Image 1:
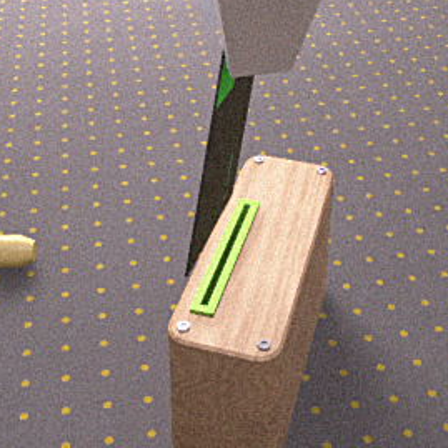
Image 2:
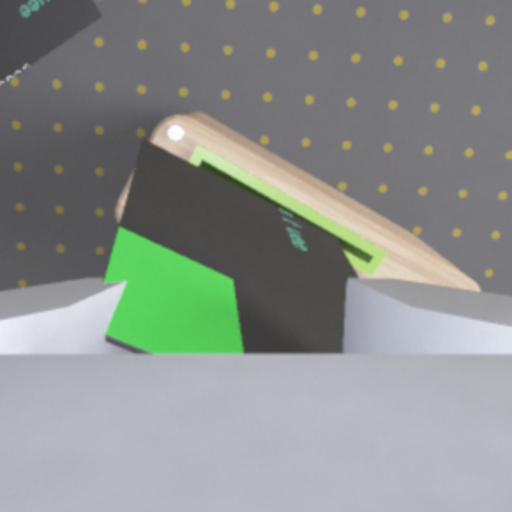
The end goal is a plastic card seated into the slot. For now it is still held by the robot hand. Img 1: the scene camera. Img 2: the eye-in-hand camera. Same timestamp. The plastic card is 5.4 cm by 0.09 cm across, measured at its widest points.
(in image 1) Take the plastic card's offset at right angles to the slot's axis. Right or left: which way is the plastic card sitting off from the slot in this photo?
left

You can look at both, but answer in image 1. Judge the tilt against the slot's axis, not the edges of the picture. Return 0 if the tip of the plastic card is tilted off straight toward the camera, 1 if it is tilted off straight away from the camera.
0

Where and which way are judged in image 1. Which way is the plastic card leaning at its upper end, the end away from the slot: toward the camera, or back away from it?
Back away from it

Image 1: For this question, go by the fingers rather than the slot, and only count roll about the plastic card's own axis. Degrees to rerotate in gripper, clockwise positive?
-29°

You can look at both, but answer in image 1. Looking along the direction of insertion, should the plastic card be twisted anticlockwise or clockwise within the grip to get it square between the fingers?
anticlockwise

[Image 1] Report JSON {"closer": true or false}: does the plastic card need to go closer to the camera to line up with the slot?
{"closer": false}

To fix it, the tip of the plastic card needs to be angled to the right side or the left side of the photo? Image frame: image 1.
It needs to be angled to the right side.

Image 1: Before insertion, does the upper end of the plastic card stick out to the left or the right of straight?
right
